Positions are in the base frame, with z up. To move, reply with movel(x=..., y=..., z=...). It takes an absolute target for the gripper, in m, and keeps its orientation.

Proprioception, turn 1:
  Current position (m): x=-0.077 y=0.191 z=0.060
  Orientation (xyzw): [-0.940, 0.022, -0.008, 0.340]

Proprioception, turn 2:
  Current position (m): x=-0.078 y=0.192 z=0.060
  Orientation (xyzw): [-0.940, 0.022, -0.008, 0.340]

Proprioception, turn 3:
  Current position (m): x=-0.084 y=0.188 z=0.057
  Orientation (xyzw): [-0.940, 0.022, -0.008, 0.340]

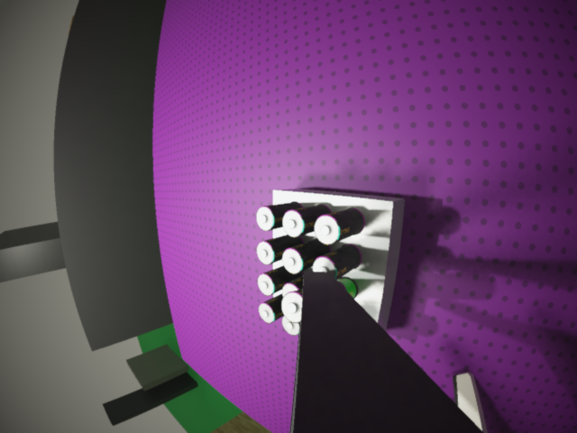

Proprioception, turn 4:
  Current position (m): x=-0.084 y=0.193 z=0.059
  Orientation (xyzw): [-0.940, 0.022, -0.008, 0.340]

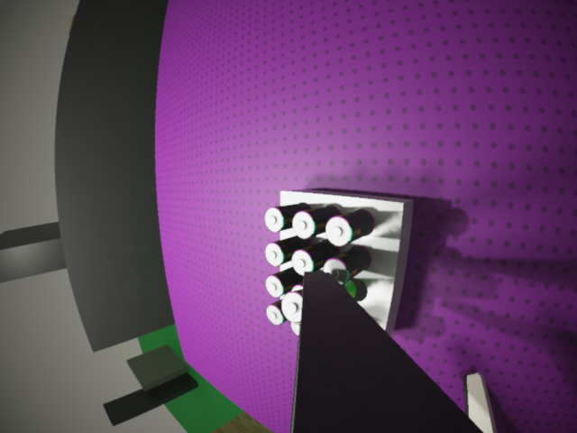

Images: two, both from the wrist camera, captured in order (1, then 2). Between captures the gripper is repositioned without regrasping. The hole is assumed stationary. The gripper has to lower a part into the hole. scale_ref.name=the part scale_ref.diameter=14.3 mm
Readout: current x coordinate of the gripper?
-0.084

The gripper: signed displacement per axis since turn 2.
x=-0.006 y=0.001 z=-0.001
